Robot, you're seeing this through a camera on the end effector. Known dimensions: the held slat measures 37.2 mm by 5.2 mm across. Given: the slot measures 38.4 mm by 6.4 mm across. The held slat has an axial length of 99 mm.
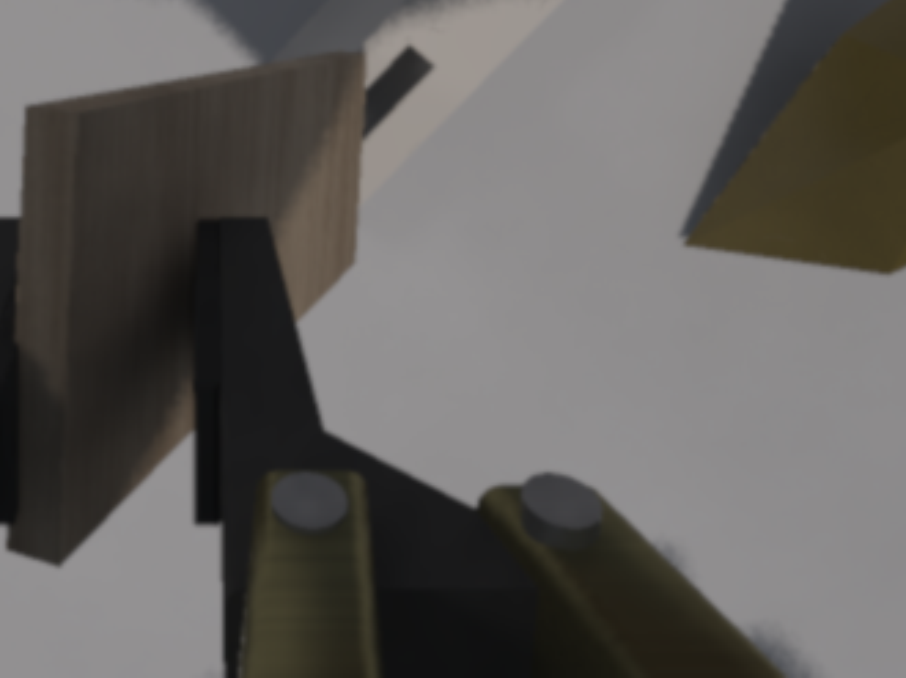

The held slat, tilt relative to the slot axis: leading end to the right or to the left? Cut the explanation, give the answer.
right
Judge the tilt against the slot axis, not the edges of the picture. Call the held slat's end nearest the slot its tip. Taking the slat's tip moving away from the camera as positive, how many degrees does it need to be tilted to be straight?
-21°
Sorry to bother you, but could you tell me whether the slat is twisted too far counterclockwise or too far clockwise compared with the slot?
Counterclockwise
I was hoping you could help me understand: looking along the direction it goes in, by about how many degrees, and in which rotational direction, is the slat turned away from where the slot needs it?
40° counterclockwise
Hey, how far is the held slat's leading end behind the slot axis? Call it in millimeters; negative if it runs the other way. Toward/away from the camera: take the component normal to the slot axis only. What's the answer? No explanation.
1.2
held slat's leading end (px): [347, 156]
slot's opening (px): [350, 131]
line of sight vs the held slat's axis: 17°
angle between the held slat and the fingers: 26°
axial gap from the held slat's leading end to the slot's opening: 7.7 mm
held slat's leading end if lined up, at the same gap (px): [355, 147]
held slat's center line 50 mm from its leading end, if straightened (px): [395, 317]
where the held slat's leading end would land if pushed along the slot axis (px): [342, 139]
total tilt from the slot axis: 26°
